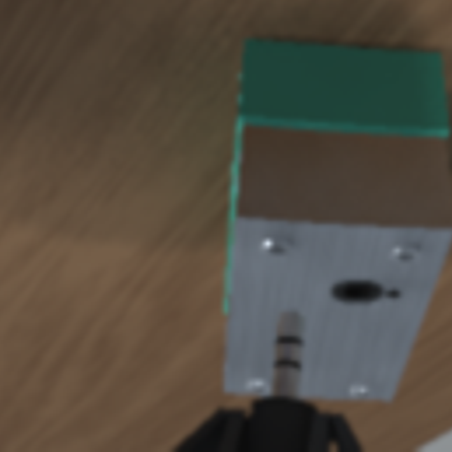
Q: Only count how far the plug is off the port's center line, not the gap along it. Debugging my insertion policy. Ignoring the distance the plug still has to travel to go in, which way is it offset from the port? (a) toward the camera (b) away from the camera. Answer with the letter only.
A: a
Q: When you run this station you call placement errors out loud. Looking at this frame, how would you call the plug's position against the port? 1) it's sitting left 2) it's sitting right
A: 1
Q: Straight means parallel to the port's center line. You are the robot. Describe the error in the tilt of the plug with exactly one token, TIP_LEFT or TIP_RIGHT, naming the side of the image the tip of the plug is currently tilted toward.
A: TIP_RIGHT
